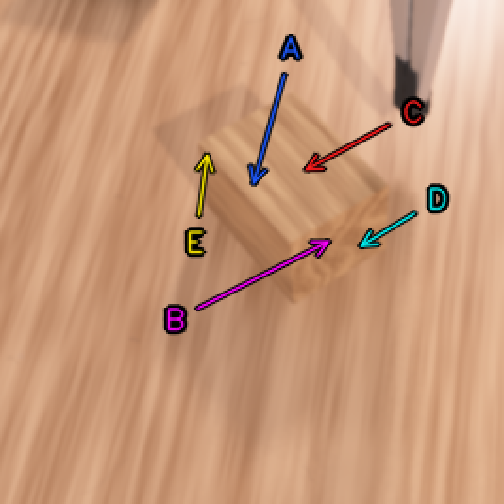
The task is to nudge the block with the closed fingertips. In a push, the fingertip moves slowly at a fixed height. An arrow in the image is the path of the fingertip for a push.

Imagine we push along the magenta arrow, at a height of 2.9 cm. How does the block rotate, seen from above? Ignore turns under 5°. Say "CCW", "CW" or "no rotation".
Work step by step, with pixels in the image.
The push goes from (197, 308) to (327, 241).
In the image, it goes mostly right.
The center of mass is at (293, 196). Projected to the push's height, it's at (292, 182).
The push's line passes below the center of mass.
Pushing right, below the center of mass, turns it counterclockwise.
Answer: CCW
